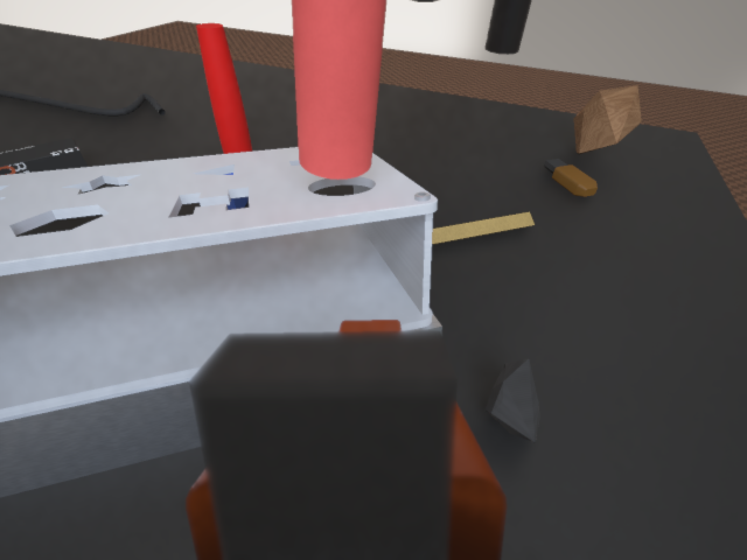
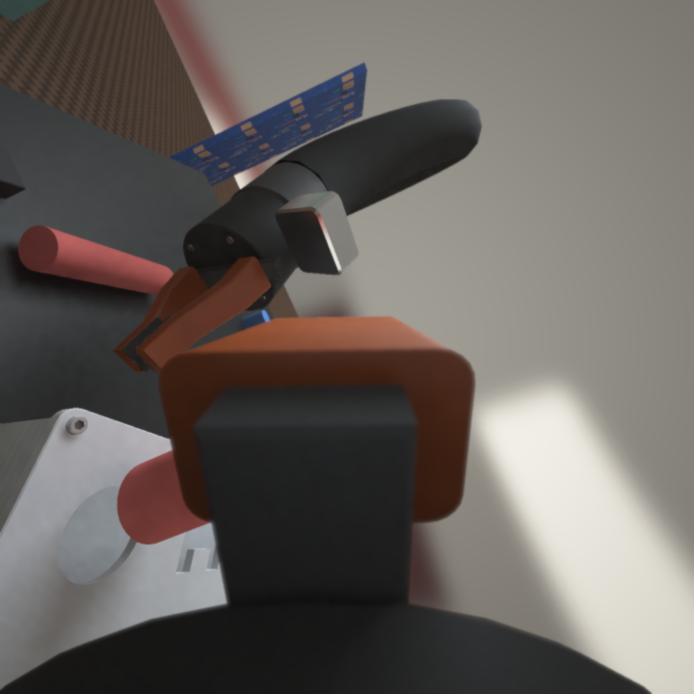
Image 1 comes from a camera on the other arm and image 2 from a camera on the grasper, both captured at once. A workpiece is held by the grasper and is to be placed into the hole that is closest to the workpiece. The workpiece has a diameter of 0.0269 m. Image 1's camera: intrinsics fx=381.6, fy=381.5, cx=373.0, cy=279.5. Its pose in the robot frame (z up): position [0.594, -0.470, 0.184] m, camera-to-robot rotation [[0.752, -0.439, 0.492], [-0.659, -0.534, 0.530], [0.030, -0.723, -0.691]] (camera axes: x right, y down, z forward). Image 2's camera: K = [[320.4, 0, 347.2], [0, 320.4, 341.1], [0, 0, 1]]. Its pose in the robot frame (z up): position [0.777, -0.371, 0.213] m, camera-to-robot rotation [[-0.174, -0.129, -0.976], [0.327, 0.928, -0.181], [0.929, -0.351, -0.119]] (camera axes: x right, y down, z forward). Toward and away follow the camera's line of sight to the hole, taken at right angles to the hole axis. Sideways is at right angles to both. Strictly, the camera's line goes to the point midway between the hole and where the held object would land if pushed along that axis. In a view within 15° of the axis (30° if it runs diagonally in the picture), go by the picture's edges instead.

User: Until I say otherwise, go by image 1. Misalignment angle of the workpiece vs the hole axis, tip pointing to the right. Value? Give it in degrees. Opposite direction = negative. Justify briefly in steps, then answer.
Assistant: Tip at (335, 160)
30 mm back along its center line: (337, 73)
If it were straight, that would be at (327, 68)
The difference has a component of 9.6 px to the right
At about 3.08 px/mm, that's 9.6 / 3.08 = 3.1 mm
Its back end leans asin(3.1 / 30) = 6° that way, so its tip points to the left
Final answer: -6
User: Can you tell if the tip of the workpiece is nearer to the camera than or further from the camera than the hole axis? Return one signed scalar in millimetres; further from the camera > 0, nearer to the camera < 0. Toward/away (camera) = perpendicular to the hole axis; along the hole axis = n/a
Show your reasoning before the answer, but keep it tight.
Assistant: Image 1: tip at (335, 160), hole at (341, 185)
Image 2: tip at (153, 500), hole at (105, 532)
Let g be the gap along the axis, d the offset away from image 1's camera, and s the offset to the right in image 1
s ≈ -1.7 mm
In image 1 it looks 9.1 mm out along the axis: 0.96 g + 0.28 d = 9.1
In image 2 it looks -9.5 mm across the axis (down is positive): 0.98 d - 0.2 s = -9.5
Solving: g = 12.4 mm, d = -10.0 mm
Final answer: -10.0
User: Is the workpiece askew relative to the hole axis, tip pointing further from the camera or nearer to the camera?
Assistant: further
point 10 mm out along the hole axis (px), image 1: (339, 160)
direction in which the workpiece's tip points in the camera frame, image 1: [-0.09, 0.71, 0.70]
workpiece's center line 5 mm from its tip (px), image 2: (165, 495)
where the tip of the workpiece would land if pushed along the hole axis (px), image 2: (125, 501)
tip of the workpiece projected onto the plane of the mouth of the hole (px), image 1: (338, 192)
